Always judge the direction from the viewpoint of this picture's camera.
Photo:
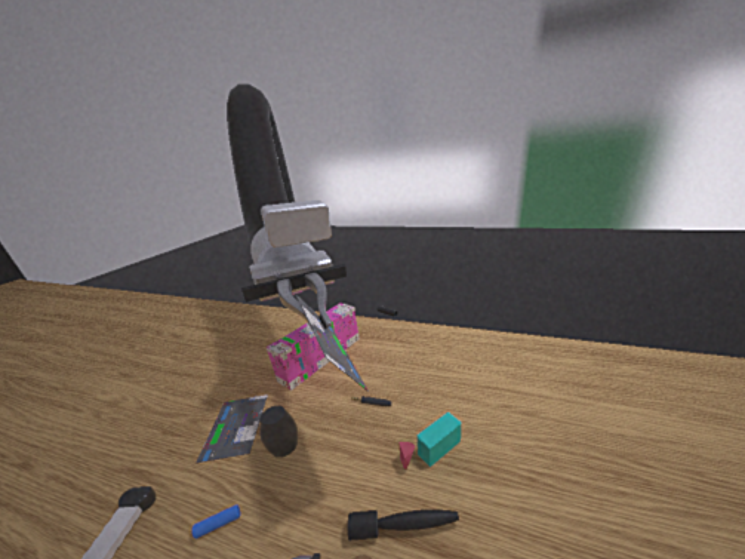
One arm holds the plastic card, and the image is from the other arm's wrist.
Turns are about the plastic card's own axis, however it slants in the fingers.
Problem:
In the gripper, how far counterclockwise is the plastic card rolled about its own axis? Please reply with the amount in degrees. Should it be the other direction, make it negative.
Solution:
29
